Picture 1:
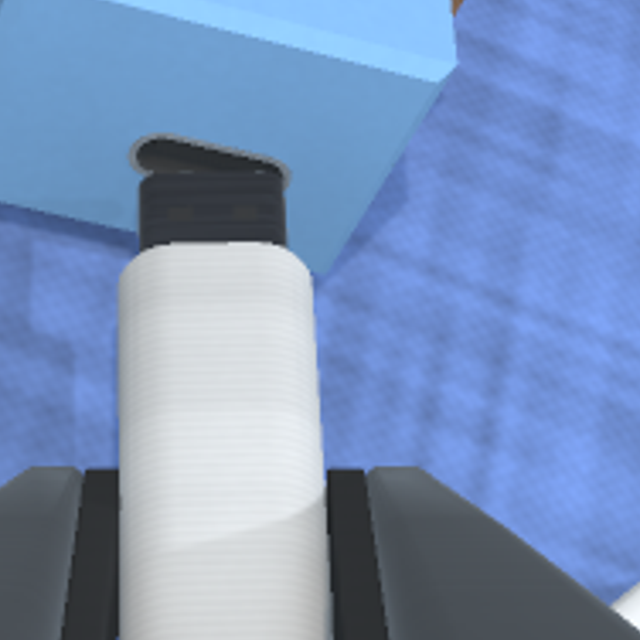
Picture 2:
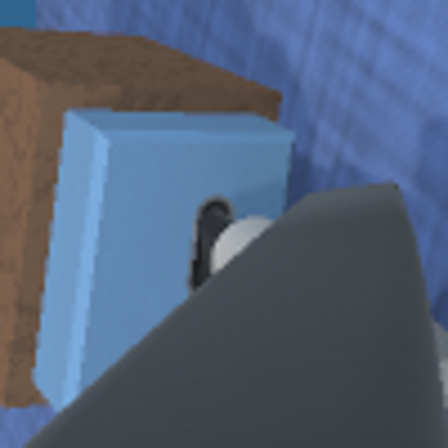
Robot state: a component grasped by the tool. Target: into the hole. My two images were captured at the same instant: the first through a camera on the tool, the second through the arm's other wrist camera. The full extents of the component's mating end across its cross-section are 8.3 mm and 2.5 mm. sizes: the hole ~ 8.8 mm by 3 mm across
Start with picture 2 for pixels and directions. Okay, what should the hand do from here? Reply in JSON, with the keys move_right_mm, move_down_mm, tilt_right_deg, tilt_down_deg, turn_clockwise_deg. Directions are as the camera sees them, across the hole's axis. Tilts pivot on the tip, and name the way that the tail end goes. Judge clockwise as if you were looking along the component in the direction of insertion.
{"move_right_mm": 0.0, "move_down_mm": 0.0, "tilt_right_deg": 0, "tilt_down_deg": 0, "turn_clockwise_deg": 21}

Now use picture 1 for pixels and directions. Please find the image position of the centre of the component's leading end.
[211, 183]

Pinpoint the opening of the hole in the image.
[210, 167]

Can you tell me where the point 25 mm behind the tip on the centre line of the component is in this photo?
[223, 548]

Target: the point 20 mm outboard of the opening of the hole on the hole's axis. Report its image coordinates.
[219, 449]

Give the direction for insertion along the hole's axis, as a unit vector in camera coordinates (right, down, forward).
[-0.03, -0.81, 0.58]

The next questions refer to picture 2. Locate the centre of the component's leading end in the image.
[216, 252]

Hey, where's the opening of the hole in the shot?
[210, 248]

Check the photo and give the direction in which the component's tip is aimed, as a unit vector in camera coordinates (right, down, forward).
[-0.56, -0.13, 0.82]

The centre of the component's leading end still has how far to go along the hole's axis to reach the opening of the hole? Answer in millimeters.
1.3 mm

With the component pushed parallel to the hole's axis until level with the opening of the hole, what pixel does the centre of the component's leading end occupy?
[210, 247]

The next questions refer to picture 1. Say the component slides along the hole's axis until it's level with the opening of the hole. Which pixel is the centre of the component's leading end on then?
[210, 167]
